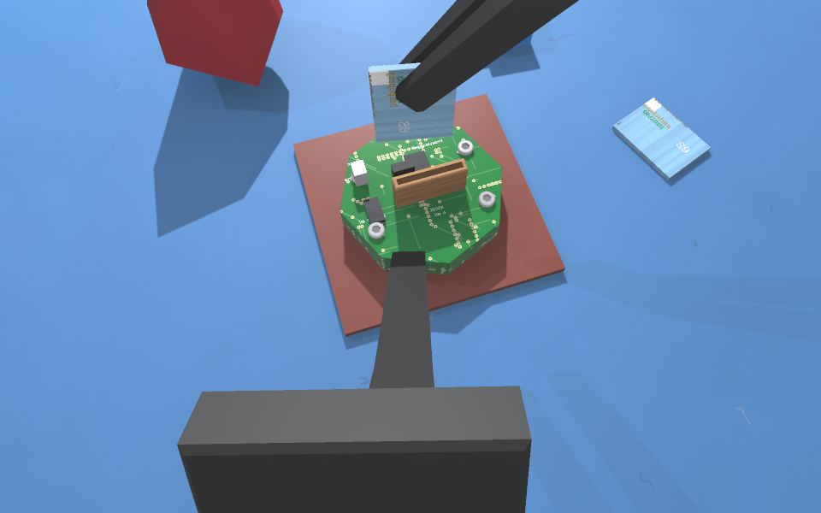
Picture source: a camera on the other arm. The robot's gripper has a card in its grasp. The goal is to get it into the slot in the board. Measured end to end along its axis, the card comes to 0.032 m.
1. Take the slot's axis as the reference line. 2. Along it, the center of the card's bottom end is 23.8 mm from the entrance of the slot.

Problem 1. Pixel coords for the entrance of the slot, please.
(430, 173)
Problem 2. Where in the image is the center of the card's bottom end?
(414, 136)
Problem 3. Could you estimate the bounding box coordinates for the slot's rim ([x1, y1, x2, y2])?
[396, 161, 463, 185]
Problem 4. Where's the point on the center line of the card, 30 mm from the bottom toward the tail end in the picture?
(413, 71)
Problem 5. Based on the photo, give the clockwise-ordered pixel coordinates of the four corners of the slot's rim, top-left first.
(396, 179), (461, 161), (463, 167), (398, 185)
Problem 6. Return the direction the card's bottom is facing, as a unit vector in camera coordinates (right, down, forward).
[0.01, 0.40, 0.92]
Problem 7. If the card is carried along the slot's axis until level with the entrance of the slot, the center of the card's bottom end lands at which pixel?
(414, 176)
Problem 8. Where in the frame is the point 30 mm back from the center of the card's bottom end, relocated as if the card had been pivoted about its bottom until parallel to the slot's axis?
(413, 71)
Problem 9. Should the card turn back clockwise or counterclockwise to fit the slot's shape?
counterclockwise
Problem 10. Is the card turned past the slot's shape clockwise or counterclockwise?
clockwise
